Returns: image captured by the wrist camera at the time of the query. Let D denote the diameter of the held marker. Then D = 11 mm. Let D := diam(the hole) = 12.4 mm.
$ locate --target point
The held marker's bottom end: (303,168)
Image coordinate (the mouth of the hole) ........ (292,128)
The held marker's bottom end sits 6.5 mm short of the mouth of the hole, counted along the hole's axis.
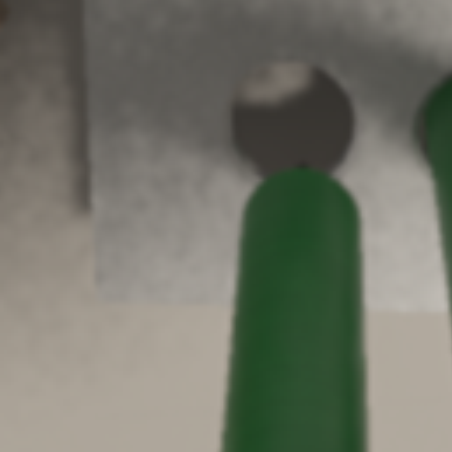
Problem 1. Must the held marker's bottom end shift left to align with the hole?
yes
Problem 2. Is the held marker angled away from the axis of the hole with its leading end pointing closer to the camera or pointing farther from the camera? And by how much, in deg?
3 degrees closer
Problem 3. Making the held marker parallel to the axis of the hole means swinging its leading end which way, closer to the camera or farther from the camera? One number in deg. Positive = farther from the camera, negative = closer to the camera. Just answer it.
3
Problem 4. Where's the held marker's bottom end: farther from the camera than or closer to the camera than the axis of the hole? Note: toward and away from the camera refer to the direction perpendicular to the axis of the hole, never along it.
farther
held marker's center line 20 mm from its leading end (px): (300,258)
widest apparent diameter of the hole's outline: 127 px
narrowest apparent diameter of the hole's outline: 124 px
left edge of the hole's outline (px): (229,125)
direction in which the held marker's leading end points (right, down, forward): [-0.01, -0.61, 0.79]
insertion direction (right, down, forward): [-0.01, -0.57, 0.82]
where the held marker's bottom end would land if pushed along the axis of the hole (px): (303,146)
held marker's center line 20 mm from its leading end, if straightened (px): (300,247)
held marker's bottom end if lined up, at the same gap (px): (291,151)
